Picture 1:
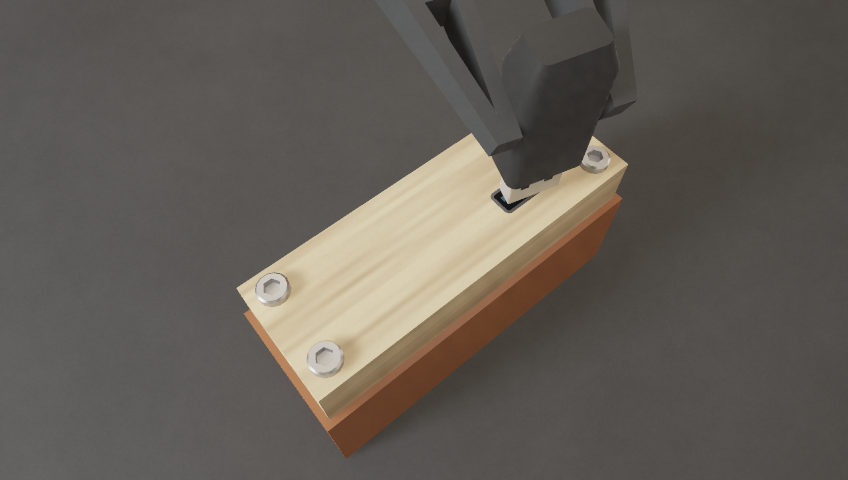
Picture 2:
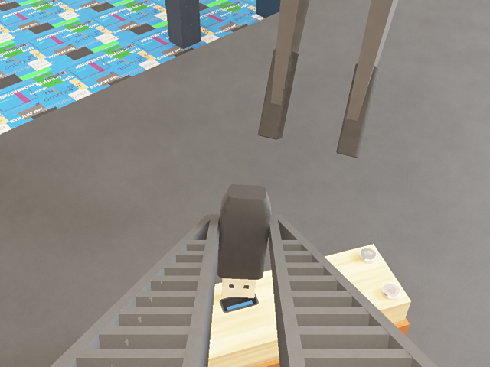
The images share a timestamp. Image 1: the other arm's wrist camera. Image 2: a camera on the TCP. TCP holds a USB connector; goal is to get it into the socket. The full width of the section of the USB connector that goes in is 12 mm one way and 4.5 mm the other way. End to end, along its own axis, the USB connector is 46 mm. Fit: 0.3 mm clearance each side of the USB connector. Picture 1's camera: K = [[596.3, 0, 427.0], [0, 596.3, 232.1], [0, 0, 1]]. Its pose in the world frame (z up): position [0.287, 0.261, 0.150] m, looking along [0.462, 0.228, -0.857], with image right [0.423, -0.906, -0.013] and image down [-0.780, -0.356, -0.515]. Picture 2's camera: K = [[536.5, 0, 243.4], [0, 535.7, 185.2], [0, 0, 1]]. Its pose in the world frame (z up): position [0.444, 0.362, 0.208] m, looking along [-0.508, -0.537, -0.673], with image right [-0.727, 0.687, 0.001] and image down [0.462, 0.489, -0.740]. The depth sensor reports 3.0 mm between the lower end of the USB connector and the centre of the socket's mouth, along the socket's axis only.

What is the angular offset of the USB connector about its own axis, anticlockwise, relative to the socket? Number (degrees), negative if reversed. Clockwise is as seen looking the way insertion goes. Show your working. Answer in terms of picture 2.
Across its bottom, its midline runs from (221, 292) to (254, 293)
Matched to the socket, that would run from (222, 296) to (253, 290)
So it's rolled about 18° clockwise
So: -18
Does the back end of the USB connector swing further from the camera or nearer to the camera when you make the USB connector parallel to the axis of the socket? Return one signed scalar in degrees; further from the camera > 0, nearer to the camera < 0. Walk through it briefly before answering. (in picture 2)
If it were straight, the USB connector would be seen about 36° from end-on
It's seen about 43° from end-on
Its back end leans 43 - 36 = 7° further from the camera, so its bottom points nearer to the camera
So: -7
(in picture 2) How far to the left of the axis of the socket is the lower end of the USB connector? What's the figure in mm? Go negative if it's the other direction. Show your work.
Bottom at (238, 293), socket at (239, 302)
Gap along the axis ≈ 3.0 mm
Pushed straight in, it lands at (238, 297)
Its miss has a component of 1.1 px to the left
Scale that way ≈ 2.69 px/mm
Offset = 1.1 / 2.69 = 0.4 mm
So: 0.4
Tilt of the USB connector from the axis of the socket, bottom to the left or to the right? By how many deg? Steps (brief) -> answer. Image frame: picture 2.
Bottom at (238, 293)
30 mm back along its center line: (243, 231)
If it were straight, that would be at (237, 238)
The difference has a component of 6.5 px to the right
At about 2.99 px/mm, that's 6.5 / 2.99 = 2.2 mm
Its back end leans asin(2.2 / 30) = 4° that way, so its bottom points to the left
So: Left, 4 deg
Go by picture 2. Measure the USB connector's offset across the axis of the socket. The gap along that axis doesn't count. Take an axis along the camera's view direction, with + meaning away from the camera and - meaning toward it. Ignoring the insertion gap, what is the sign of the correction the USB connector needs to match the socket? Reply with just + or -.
-
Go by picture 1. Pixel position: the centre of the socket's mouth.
(521, 188)
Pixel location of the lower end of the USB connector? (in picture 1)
(528, 186)
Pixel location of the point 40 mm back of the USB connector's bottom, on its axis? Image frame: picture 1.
(560, 65)
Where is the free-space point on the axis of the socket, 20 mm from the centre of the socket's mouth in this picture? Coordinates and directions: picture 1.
(534, 128)
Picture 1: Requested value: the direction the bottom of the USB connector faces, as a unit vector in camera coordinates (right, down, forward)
[0.03, 0.39, 0.92]
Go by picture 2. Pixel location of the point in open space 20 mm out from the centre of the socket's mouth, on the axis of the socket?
(238, 267)
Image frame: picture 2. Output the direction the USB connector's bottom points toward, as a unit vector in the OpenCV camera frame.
[-0.07, 0.81, 0.58]
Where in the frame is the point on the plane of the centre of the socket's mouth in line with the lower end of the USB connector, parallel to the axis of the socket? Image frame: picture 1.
(526, 194)
